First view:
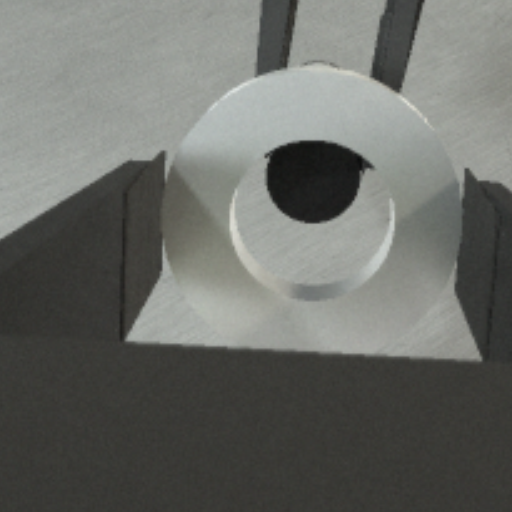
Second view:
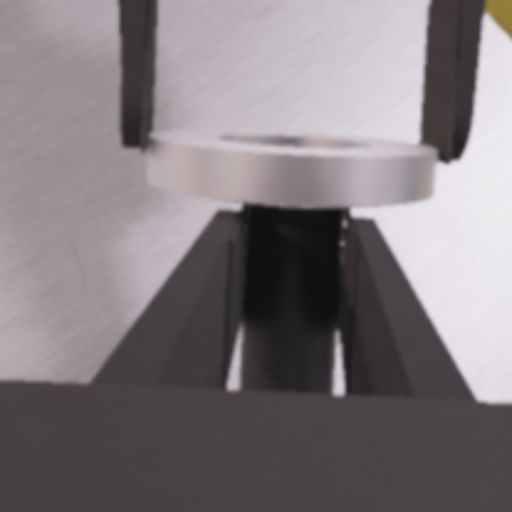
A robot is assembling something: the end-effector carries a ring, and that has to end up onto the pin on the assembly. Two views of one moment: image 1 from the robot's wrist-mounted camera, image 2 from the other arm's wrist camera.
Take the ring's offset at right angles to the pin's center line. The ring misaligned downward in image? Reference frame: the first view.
Yes

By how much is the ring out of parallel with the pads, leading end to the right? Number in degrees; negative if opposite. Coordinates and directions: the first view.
0
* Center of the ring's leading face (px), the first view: (313, 209)
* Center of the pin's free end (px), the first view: (313, 177)
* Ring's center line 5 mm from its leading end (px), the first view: (312, 216)
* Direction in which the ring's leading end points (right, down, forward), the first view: [-0.01, -0.15, 0.99]
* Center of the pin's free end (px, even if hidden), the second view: (296, 198)
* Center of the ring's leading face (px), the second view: (292, 185)
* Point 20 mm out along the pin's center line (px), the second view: (302, 90)
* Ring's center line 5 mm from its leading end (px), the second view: (293, 160)
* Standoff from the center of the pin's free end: 1.5 mm
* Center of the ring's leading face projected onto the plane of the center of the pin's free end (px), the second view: (291, 193)
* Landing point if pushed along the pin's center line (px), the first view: (313, 207)
